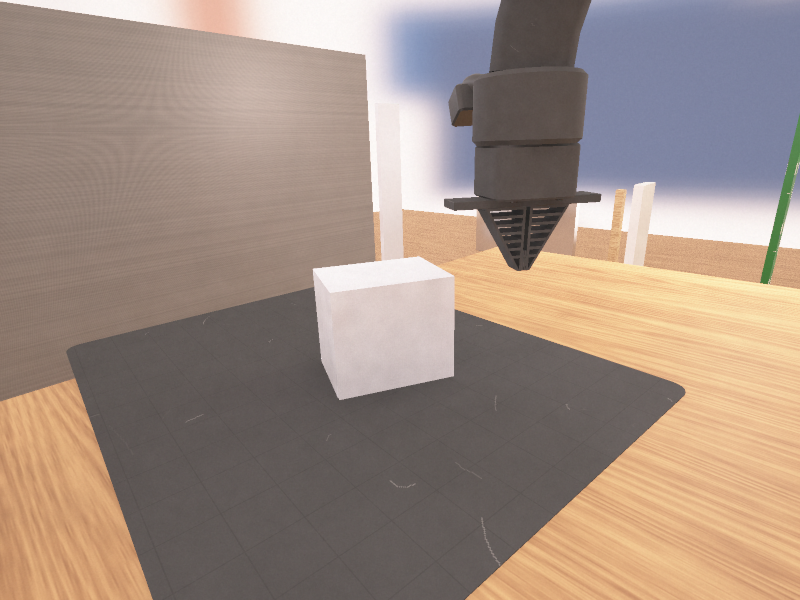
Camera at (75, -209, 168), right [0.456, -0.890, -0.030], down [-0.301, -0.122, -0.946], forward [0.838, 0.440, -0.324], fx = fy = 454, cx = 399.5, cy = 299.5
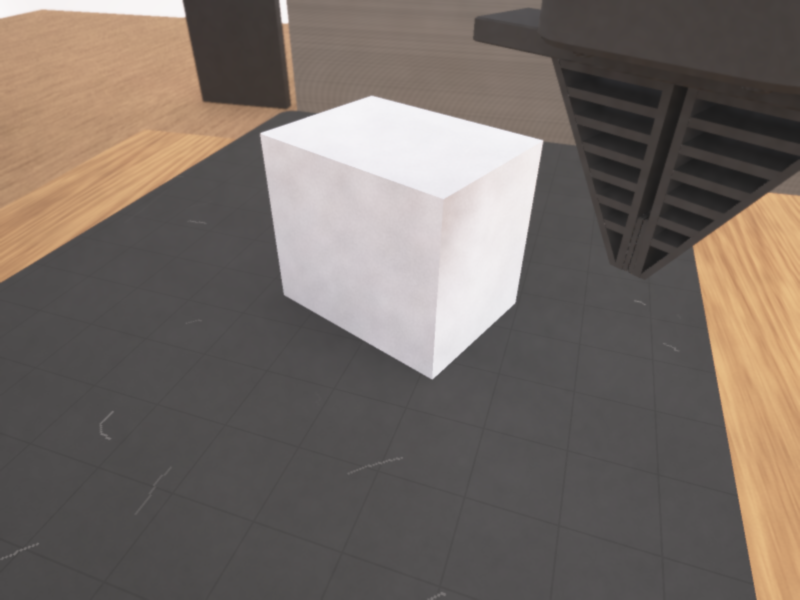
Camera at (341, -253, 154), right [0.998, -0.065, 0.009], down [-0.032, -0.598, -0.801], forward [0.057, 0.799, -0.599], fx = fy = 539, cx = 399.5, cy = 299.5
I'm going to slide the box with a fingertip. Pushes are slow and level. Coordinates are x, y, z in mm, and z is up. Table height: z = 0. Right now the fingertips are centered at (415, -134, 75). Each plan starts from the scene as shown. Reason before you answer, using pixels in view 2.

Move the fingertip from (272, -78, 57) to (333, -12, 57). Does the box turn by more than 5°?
Center of mass: (399, 226)
Path: (175, 230) to (348, 157)
Looking along the push, its line passes 39 mm left of the center of mass.
Pushing on the left turns it clockwise.
Answer: Yes.

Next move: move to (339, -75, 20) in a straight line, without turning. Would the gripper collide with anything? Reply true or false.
Path of the gripper's tip: (641, 261) to (363, 302)
Height above the table: 75 mm to 20 mm
After 46 mm, a finger hits the box at (442, 199).
Answer: true
